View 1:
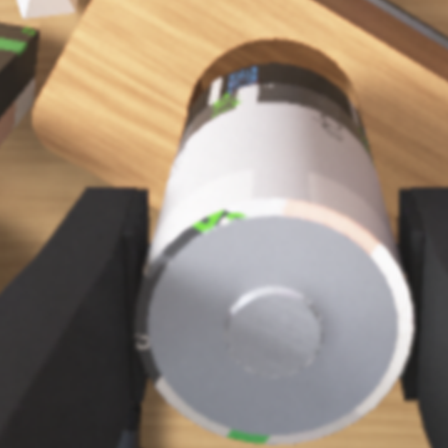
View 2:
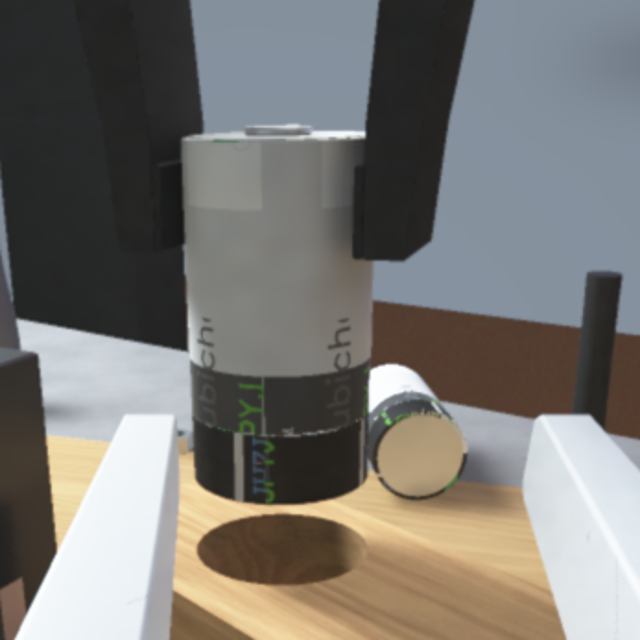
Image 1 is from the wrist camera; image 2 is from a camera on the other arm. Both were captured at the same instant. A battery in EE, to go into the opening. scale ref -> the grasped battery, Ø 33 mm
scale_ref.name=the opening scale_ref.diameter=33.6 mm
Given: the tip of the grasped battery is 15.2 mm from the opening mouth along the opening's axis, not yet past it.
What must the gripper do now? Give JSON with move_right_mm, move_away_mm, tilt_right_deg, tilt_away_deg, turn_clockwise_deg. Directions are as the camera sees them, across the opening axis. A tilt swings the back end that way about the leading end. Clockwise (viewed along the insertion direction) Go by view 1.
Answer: {"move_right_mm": 0.1, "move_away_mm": -0.2, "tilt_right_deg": 0, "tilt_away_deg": 0, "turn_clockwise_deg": 0}
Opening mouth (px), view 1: (274, 124)
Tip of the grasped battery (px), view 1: (273, 153)
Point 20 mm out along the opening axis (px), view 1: (274, 161)
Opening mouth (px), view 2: (281, 546)
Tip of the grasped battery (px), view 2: (280, 474)
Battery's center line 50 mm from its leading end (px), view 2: (279, 202)
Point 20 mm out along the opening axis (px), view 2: (281, 450)
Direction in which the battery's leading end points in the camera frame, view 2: [0.02, 0.93, 0.37]
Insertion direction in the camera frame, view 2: [0.02, 0.93, 0.37]
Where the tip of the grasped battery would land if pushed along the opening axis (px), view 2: (281, 547)
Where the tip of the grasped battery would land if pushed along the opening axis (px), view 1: (273, 125)
